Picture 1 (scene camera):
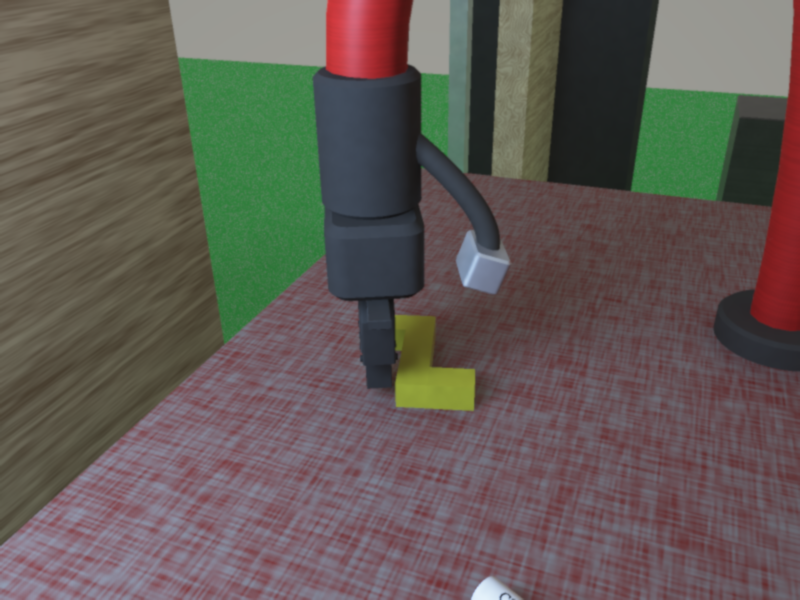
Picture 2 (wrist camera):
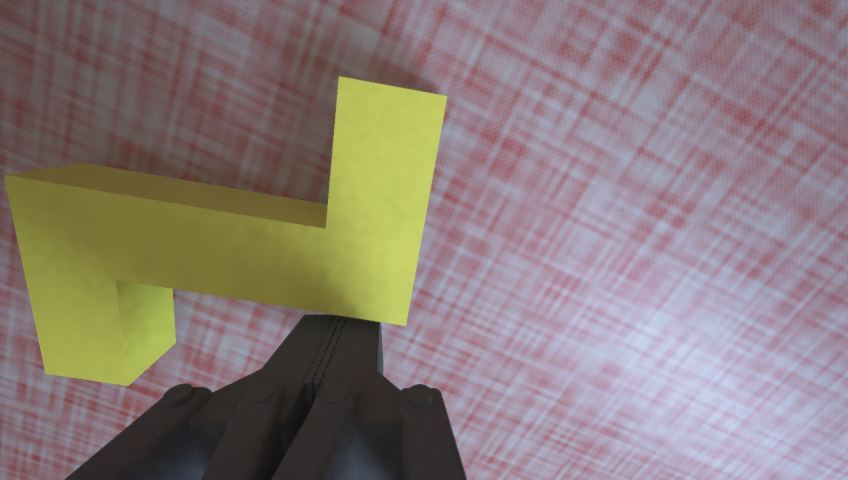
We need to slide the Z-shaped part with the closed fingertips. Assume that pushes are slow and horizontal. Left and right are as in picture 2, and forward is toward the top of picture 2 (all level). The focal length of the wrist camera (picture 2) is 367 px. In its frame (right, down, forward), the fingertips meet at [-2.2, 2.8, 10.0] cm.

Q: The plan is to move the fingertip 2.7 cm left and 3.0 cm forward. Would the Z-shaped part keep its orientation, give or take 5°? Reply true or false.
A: false
